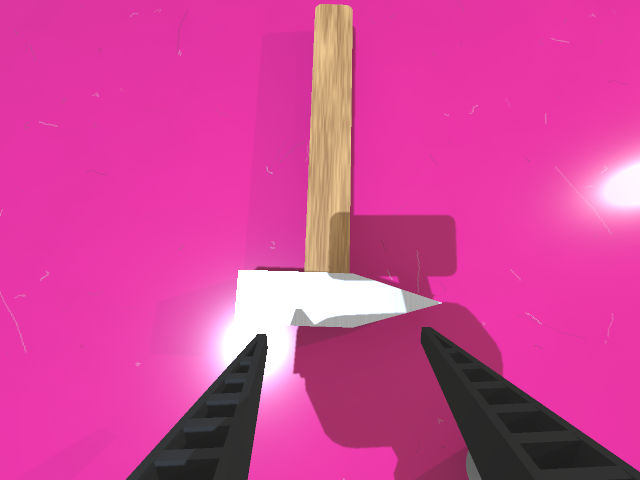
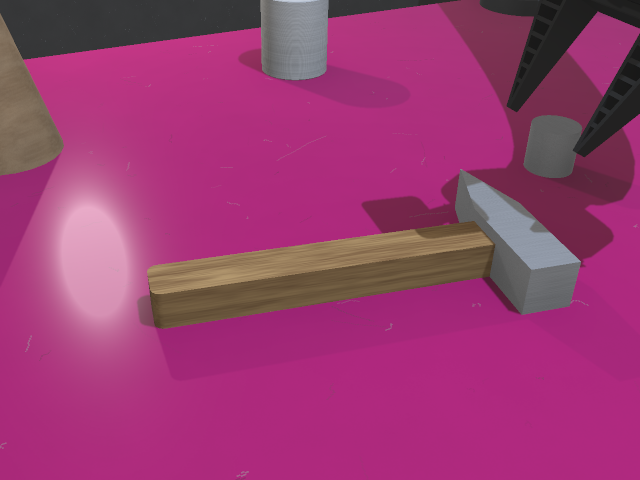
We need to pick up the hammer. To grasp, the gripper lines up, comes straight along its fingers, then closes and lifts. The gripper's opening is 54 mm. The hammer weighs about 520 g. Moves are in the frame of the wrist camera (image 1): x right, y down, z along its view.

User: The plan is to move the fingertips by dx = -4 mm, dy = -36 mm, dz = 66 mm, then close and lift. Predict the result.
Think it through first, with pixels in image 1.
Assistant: Open fingertips: (279, 237) and (375, 234)
Their height above the table: 16 mm
Way in: clear.
The fingers overlap it by 7 mm from their tips.
Width at the pads: 24 mm
Once gripped, the pads press on it about 5° from head-on.
Weight: about 520 g
Center of mass: (320, 281)
The pads can hold that.
Answer: It's held firmly, and lifts cleanly.

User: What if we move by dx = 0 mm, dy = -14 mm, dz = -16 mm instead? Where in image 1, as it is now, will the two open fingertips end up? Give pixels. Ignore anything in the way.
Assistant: (258, 312) and (440, 305)

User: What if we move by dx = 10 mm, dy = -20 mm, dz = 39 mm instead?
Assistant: (302, 271) and (415, 267)
